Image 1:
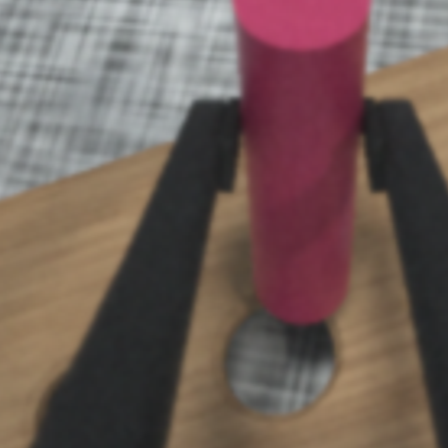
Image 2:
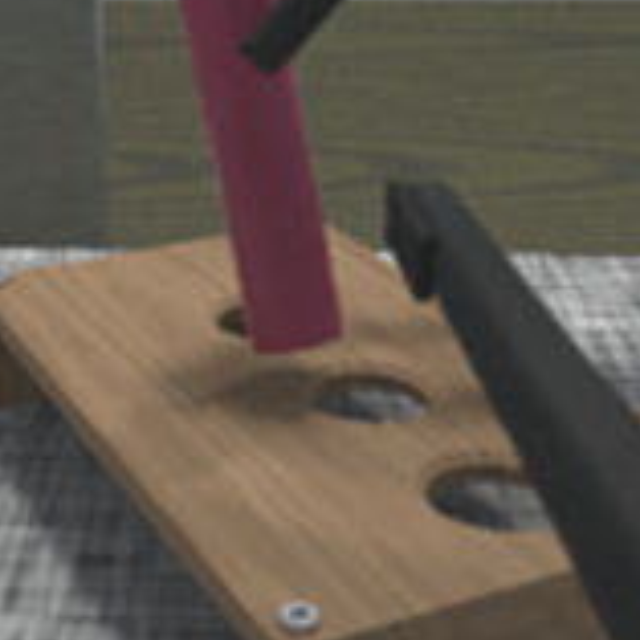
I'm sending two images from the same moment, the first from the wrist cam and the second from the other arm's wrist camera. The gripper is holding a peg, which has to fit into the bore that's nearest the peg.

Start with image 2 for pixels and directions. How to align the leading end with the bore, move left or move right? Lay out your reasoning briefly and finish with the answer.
Leading end at (298, 338), bore at (367, 390)
Gap along the axis ≈ 9.2 mm
Pushed straight in, it lands at (297, 378)
Its miss has a component of 70.2 px left
Scale that way ≈ 4.85 px/mm
Offset = 70.2 / 4.85 = 14.5 mm
So: right
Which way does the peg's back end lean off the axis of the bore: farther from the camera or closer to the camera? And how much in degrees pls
farther, 8°
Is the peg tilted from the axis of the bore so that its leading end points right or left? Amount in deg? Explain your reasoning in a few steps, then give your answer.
Leading end at (298, 338)
50 mm back along its center line: (250, 103)
If it were straight, that would be at (302, 105)
The difference has a component of 53.9 px left
At about 5.0 px/mm, that's 53.9 / 5.0 = 10.8 mm
Its back end leans asin(10.8 / 50) = 12° that way, so its leading end points right
So: right, 12°
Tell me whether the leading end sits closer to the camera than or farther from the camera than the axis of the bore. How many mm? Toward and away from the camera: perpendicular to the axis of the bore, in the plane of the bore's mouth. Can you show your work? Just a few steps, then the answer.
Image 2: leading end at (298, 338), bore at (367, 390)
Image 1: leading end at (301, 279), bore at (275, 353)
Let g be the gap along the axis, d the offset away from image 2's camera, and s the offset to the right in image 2
s ≈ -14.5 mm
In image 2 it looks 9.7 mm out along the axis: 0.9 g + 0.44 d + 0.01 s = 9.7
In image 1 it looks 7.0 mm out along the axis: 0.31 g - 0.81 d - 0.49 s = 7.0
Solving: g = 9.2 mm, d = 3.6 mm
So: farther, 3.6 mm
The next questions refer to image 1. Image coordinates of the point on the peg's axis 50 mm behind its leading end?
(301, 147)
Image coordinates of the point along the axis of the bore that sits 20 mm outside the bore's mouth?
(253, 329)
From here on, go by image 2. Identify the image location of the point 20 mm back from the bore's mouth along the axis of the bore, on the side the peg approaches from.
(370, 299)
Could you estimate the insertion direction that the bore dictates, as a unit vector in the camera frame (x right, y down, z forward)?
[0.01, 0.96, 0.29]
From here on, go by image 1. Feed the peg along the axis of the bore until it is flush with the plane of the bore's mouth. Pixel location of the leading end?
(310, 291)
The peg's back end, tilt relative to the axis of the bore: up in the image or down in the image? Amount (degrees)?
up, 10°
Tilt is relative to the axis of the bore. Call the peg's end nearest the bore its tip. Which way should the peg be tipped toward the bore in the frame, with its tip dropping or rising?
rising
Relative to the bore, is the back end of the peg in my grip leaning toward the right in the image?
Yes
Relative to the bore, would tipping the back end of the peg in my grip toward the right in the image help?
No
